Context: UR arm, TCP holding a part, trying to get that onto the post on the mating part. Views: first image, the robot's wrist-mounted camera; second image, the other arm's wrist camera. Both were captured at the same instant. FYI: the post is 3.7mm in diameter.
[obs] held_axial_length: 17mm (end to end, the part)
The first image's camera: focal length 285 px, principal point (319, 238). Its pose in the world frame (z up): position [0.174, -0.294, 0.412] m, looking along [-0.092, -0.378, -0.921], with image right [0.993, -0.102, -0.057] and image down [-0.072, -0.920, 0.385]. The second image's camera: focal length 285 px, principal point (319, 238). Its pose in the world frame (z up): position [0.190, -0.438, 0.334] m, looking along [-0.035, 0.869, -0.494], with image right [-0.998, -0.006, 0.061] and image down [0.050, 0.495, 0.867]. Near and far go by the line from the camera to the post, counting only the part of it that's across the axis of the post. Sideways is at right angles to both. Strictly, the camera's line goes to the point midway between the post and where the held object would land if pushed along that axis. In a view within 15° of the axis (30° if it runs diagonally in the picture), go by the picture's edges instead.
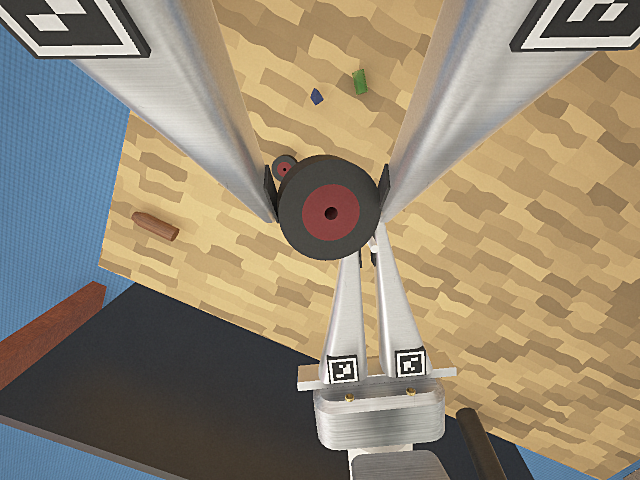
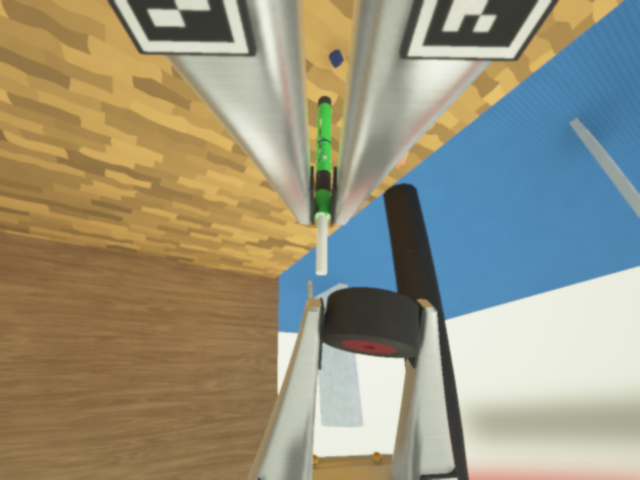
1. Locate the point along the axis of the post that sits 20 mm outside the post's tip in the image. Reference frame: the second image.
(320, 334)
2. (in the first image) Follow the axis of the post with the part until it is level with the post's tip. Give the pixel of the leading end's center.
(322, 199)
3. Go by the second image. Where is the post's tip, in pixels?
(321, 273)
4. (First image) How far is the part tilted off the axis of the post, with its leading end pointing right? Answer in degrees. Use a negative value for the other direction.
-7.6
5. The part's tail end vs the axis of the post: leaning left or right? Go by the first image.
right
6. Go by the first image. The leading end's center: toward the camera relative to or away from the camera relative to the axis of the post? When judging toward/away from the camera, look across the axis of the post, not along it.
toward
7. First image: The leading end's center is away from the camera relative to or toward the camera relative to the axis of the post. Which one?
toward
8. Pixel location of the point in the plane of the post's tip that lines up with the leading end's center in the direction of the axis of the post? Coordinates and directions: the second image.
(371, 297)
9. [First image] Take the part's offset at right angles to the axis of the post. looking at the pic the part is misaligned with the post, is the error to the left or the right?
to the left
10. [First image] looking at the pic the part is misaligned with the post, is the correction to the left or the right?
to the right
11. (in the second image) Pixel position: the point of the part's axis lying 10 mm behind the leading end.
(369, 328)
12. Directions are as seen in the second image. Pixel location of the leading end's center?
(371, 303)
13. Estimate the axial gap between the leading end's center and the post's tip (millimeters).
2.6
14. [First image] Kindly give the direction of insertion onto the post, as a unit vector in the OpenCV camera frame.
[-0.02, -0.37, 0.93]
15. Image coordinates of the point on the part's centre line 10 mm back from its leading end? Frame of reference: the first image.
(327, 207)
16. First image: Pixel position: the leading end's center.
(322, 201)
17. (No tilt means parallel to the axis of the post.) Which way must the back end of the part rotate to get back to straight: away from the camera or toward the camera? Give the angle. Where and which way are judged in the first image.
Toward the camera, 3.1°
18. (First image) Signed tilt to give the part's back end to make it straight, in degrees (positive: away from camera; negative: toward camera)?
-3.1°
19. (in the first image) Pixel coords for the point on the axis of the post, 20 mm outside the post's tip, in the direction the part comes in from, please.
(385, 270)
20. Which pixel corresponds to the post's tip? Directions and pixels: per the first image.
(374, 249)
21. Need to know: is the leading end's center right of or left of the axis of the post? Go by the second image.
right
